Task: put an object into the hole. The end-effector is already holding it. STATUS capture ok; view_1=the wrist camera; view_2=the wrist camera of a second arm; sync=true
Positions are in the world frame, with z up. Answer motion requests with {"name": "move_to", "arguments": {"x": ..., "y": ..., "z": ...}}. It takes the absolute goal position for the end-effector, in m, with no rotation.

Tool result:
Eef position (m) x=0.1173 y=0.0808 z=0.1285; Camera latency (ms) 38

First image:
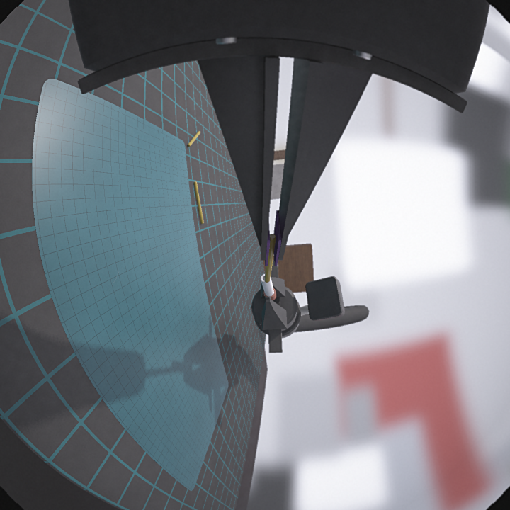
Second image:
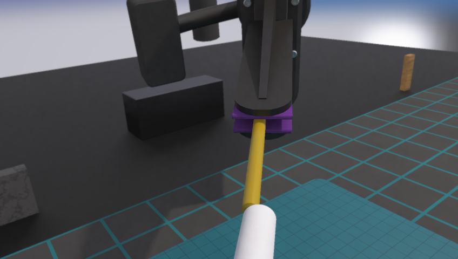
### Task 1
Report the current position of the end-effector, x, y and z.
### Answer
x=0.1173 y=0.0808 z=0.1285

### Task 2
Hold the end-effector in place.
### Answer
{"name": "move_to", "arguments": {"x": 0.1173, "y": 0.0808, "z": 0.1285}}
